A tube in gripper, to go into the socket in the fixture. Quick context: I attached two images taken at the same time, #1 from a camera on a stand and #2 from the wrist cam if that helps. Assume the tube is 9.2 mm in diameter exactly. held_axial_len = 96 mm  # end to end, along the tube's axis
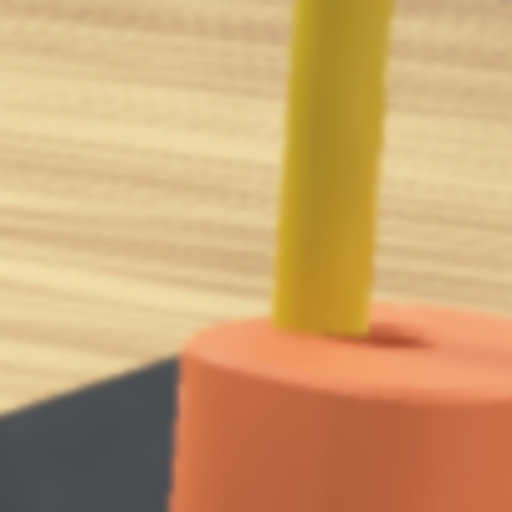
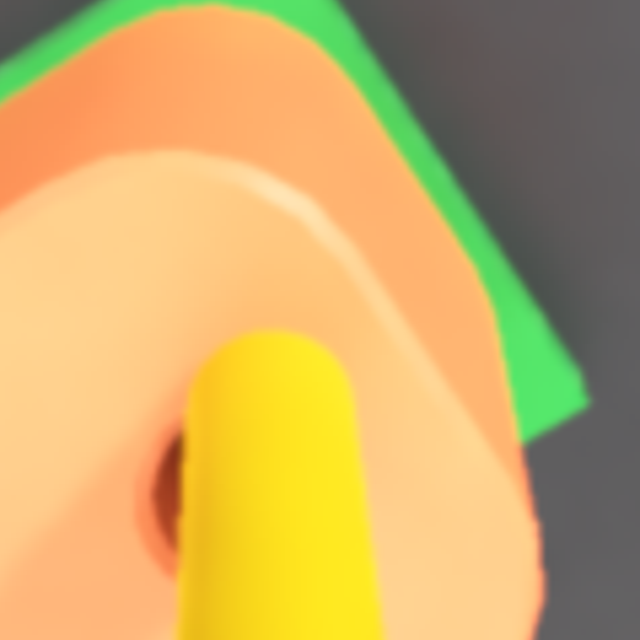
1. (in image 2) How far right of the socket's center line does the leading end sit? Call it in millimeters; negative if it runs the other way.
+0.9
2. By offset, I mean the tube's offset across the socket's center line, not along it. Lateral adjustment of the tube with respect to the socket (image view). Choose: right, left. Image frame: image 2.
Left
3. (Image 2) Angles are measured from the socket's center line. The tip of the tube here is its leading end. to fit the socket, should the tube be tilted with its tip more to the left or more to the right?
right
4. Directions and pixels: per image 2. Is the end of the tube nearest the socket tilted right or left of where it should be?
left
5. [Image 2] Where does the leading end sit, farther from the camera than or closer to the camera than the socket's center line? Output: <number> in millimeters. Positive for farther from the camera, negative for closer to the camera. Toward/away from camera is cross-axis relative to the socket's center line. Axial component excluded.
-6.0
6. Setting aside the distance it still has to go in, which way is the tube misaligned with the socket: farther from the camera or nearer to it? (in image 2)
Nearer
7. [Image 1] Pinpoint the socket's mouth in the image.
(383, 335)
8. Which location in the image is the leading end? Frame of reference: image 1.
(319, 328)
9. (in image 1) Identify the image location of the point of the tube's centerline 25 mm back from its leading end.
(339, 60)
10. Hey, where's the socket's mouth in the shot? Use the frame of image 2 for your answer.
(246, 503)
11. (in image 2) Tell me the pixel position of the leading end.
(270, 408)
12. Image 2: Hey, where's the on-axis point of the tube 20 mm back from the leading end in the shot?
(277, 569)
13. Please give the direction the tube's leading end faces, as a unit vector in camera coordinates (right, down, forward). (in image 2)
[-0.03, -0.30, 0.95]
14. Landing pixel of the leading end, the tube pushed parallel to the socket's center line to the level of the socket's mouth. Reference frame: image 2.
(270, 406)
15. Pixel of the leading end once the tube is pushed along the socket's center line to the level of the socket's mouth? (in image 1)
(319, 331)
